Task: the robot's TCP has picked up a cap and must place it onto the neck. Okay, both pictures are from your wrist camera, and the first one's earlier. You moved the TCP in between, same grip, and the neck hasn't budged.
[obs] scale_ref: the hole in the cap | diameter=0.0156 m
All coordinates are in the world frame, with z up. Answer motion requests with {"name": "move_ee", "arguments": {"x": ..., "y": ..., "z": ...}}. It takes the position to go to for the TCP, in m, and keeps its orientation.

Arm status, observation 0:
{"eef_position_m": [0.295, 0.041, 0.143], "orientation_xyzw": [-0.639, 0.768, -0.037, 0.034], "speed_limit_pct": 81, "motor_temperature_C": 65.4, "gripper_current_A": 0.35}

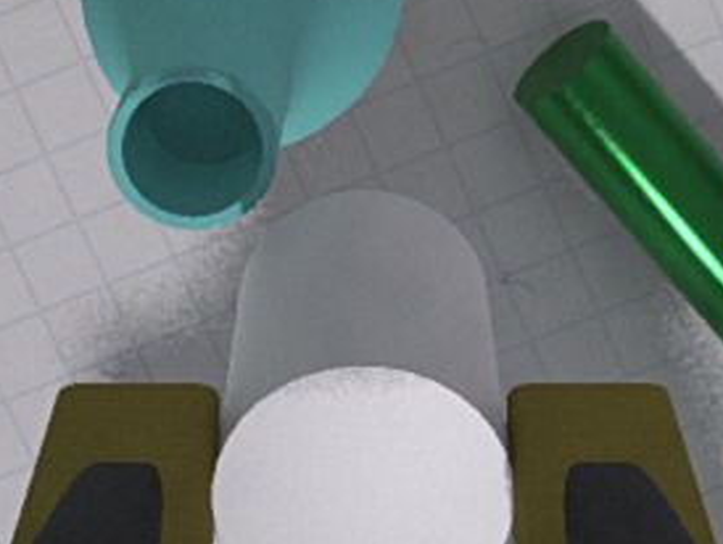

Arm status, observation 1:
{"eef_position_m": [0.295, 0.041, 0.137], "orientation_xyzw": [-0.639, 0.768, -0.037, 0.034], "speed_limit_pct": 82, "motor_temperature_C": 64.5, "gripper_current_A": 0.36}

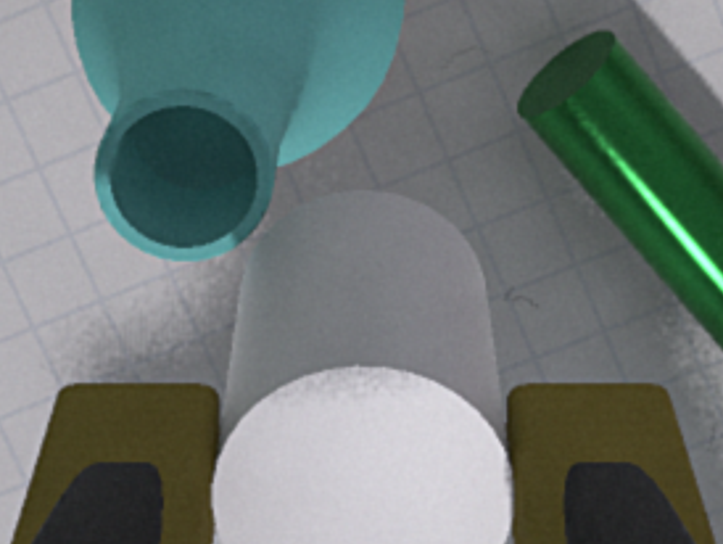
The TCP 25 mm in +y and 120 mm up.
{"name": "move_ee", "arguments": {"x": 0.295, "y": 0.066, "z": 0.257}}
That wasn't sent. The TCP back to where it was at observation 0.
{"name": "move_ee", "arguments": {"x": 0.295, "y": 0.041, "z": 0.143}}
